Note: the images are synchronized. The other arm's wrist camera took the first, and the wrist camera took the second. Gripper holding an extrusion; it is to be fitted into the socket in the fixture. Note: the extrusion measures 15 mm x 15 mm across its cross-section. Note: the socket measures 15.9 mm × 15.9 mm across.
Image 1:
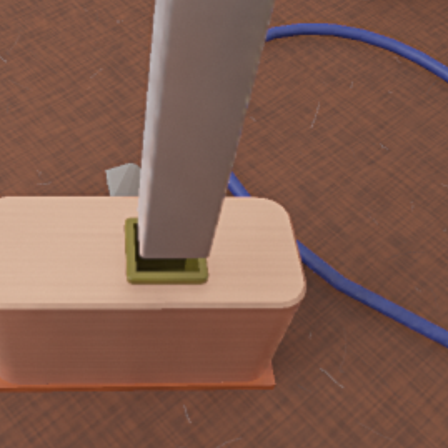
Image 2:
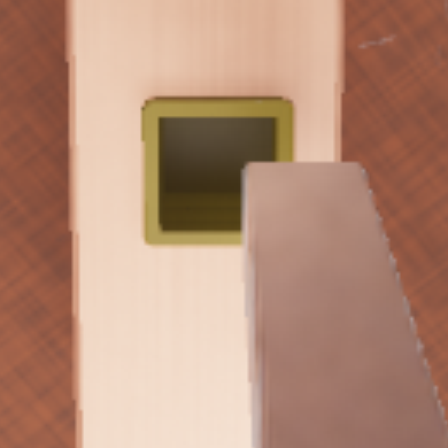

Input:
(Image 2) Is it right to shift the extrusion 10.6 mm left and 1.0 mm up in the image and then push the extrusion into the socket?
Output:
Yes. It's already straight, so go ahead.
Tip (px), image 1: [173, 230]
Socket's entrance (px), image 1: [165, 246]
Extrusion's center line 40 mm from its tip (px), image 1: [199, 72]
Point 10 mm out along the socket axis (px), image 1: [169, 220]
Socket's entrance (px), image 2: [218, 175]
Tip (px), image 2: [303, 220]
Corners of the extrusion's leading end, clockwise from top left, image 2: [243, 162], [364, 162], [362, 277], [243, 277]
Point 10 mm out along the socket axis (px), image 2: [218, 194]
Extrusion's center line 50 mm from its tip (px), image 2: [328, 362]
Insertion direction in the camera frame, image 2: [0.00, -0.25, 0.97]
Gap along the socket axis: 18.7 mm
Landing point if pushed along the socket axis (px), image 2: [296, 181]
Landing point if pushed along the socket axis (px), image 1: [164, 280]
